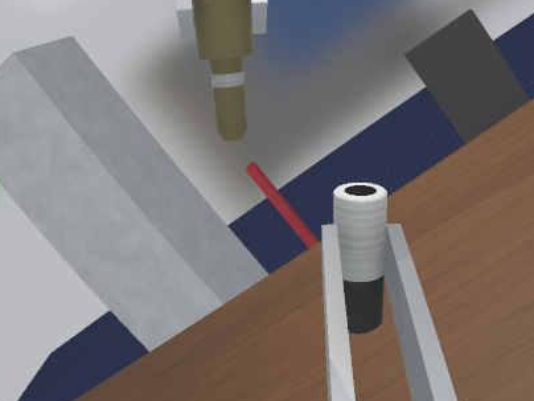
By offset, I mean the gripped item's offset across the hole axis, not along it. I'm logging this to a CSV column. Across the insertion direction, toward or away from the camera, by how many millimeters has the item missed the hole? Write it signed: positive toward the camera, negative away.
-4.2
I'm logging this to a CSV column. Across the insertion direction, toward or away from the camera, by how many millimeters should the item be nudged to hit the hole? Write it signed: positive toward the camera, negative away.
4.2
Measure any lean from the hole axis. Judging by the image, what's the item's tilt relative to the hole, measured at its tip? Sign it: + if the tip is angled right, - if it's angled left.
2°
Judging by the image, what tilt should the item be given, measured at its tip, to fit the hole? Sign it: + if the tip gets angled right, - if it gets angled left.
-2°
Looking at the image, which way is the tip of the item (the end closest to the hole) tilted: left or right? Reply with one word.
right
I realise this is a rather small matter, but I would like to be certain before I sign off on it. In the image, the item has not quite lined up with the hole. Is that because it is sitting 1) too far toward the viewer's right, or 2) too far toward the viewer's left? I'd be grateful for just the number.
2
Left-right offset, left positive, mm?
25.8 mm
